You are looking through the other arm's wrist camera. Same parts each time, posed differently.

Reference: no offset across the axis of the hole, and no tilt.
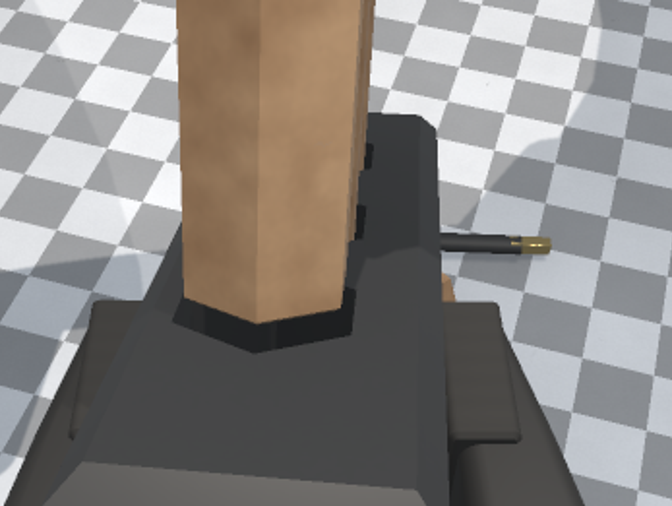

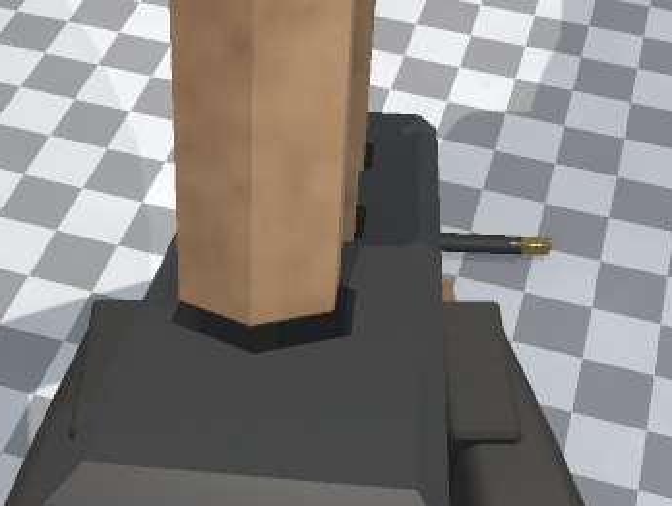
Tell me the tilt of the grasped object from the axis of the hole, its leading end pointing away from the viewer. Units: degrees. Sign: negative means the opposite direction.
-0.3
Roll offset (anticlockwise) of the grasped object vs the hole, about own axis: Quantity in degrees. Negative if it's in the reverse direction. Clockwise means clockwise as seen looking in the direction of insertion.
0.0
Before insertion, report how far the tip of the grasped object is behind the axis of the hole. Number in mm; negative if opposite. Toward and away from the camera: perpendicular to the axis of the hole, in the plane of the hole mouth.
1
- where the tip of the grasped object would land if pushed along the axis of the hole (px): [261, 301]

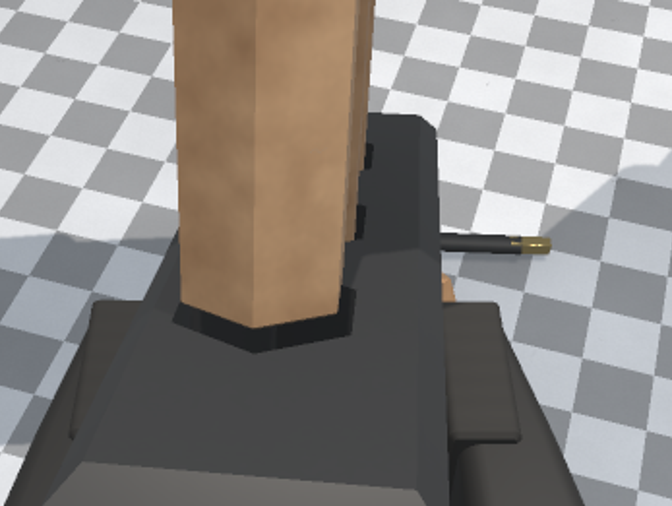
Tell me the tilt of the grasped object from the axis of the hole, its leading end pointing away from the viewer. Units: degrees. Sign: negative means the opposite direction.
0.1
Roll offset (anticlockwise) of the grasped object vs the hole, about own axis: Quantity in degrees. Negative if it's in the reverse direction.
0.0
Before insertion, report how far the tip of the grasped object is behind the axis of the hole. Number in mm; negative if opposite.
0
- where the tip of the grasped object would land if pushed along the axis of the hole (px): [264, 303]
